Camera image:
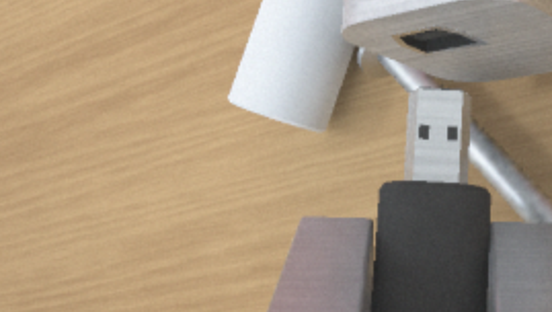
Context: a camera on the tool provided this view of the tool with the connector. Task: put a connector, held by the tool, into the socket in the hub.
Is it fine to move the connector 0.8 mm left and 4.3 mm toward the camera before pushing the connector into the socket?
No. Roll the connector 36.7° counterclockwise, as seen from its rear end. Then make that move, and guide it straight in.
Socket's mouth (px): (435, 40)
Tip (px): (440, 94)
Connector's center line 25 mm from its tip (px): (429, 295)
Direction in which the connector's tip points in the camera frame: [0.06, -0.95, 0.31]
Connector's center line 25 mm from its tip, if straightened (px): (435, 295)
